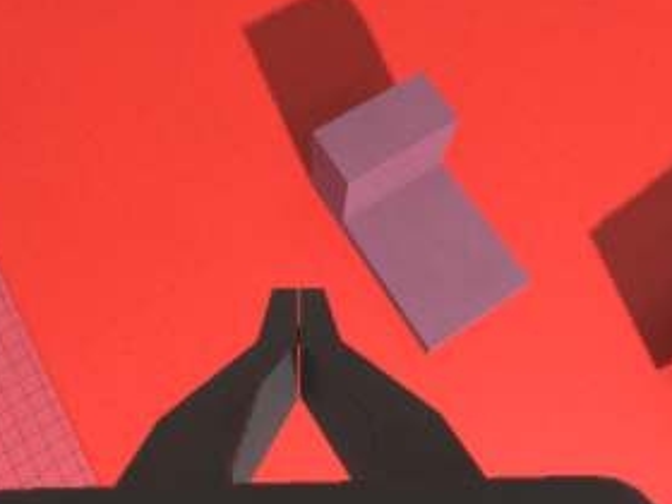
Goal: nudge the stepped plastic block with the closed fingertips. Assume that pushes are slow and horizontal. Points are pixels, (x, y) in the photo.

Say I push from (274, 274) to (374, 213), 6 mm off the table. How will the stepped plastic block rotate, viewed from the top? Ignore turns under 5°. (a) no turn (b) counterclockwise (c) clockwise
a
